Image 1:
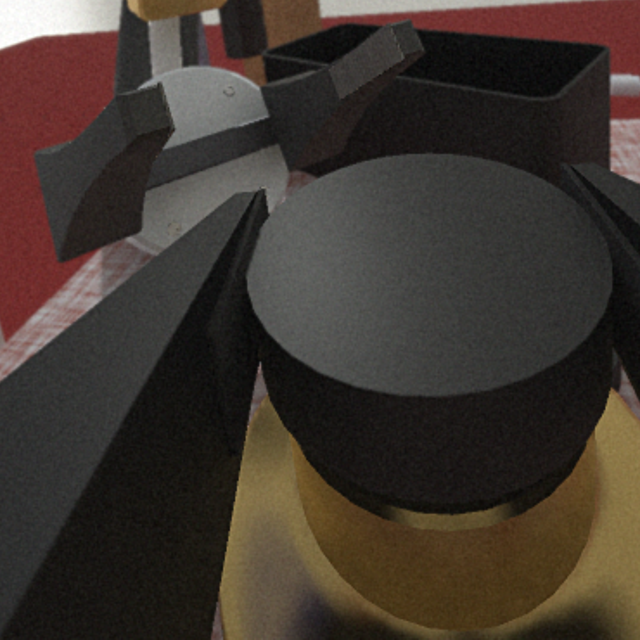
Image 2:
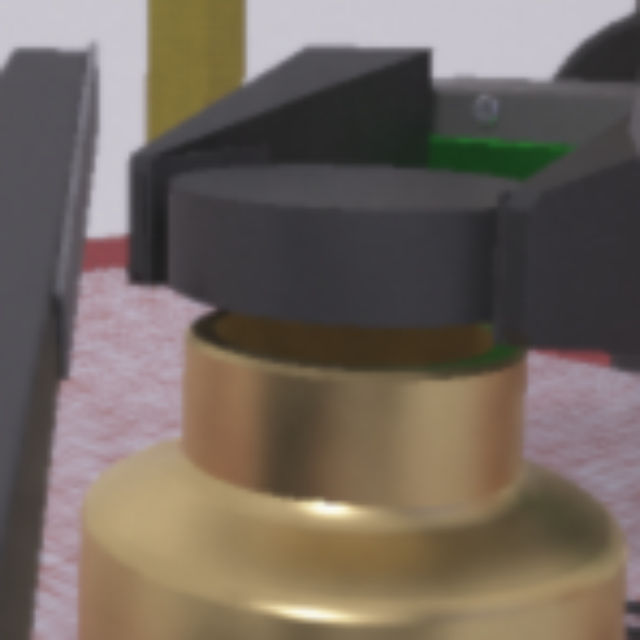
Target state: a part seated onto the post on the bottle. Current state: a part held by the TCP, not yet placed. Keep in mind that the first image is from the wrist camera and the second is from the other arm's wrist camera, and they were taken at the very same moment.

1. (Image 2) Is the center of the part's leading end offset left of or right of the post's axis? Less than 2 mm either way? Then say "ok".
ok
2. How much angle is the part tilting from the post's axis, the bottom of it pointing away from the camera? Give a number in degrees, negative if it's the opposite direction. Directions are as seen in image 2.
0
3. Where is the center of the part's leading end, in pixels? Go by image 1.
[427, 317]
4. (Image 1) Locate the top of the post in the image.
[430, 350]
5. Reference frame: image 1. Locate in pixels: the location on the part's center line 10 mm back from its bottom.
[421, 257]
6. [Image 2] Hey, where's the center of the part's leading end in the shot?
[354, 287]
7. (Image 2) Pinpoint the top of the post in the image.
[353, 331]
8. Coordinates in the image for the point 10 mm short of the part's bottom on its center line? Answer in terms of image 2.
[357, 212]
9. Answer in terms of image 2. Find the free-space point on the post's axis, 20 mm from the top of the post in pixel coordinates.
[358, 180]
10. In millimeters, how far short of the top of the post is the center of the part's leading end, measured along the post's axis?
5.8 mm
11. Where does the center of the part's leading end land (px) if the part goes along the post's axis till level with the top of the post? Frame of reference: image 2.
[353, 331]
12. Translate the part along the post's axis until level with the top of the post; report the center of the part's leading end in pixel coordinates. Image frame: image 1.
[430, 350]
